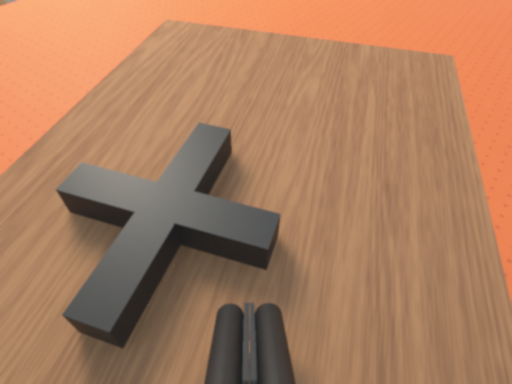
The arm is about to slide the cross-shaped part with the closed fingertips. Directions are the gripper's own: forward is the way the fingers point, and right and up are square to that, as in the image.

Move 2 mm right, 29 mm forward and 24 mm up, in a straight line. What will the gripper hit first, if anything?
The cross-shaped part

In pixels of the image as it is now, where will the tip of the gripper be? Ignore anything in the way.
[253, 231]

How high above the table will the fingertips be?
10 mm
